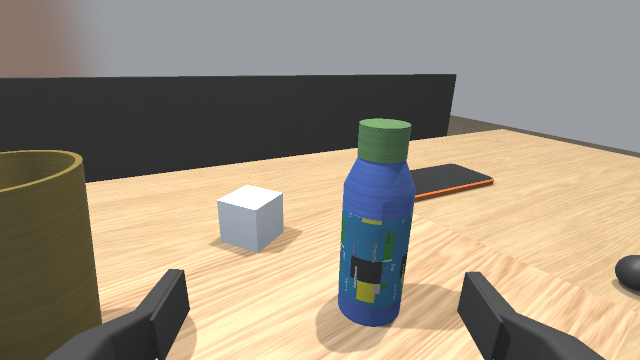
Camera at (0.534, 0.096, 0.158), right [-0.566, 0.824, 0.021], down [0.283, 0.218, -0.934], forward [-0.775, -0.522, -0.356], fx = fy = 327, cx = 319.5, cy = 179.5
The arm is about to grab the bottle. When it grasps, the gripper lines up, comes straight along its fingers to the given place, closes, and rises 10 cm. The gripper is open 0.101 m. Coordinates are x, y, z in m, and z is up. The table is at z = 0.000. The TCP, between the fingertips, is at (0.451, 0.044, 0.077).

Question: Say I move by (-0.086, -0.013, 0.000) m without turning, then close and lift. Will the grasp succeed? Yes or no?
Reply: Yes

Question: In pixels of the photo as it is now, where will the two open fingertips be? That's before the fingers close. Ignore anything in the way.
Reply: (302, 201) and (471, 203)

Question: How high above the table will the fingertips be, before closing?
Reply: 0.077 m

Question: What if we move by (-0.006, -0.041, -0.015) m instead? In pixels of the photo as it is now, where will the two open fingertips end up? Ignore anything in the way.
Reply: (147, 273) and (365, 275)

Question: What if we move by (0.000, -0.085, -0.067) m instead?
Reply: (111, 326) and (286, 327)

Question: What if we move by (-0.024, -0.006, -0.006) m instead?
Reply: (228, 267) and (457, 269)

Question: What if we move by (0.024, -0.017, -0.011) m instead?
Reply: (101, 331) and (388, 333)

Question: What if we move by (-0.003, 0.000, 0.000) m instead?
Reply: (194, 285) and (462, 287)

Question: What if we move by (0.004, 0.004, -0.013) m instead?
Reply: (188, 327) and (462, 328)

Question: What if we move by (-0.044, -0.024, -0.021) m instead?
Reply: (236, 259) and (425, 261)

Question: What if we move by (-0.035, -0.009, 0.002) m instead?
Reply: (241, 236) and (459, 238)
